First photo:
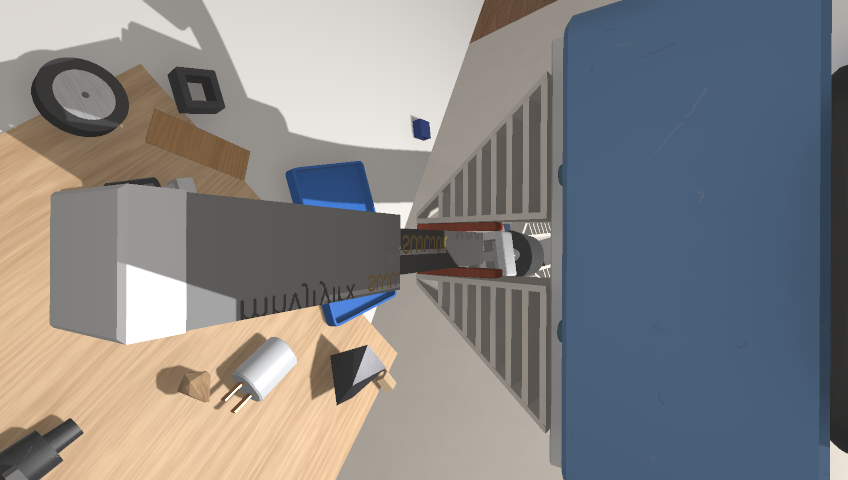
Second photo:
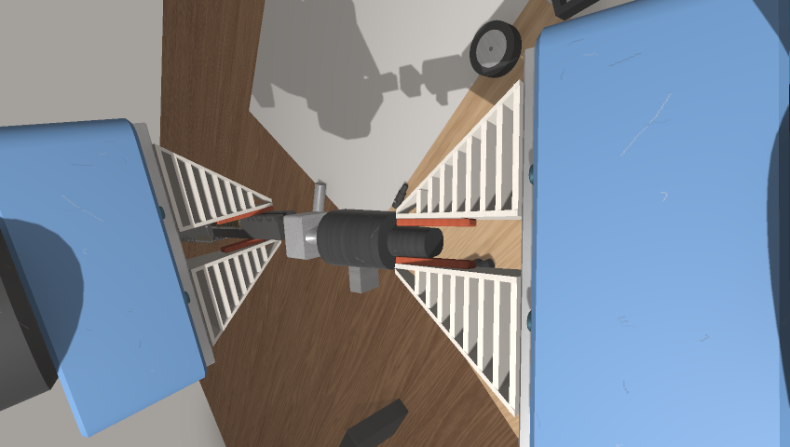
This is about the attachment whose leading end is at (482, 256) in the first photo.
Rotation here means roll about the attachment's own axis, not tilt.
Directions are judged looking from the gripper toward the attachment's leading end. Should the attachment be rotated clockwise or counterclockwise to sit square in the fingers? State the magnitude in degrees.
9 deg clockwise
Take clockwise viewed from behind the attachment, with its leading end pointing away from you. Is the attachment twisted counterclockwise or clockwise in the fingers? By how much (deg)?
9 deg counterclockwise
